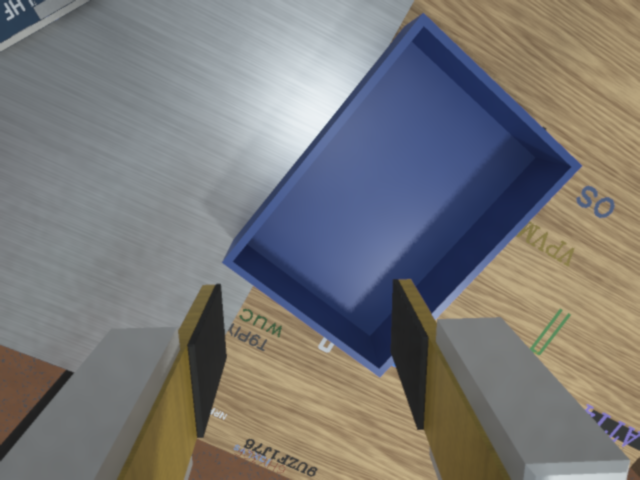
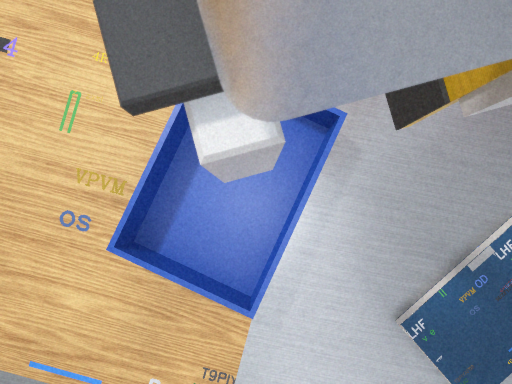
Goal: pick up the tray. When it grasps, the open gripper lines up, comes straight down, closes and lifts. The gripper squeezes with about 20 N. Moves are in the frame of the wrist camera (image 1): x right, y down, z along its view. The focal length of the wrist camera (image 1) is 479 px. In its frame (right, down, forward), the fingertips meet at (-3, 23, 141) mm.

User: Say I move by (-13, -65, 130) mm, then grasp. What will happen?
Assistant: It's held firmly, and lifts cleanly.
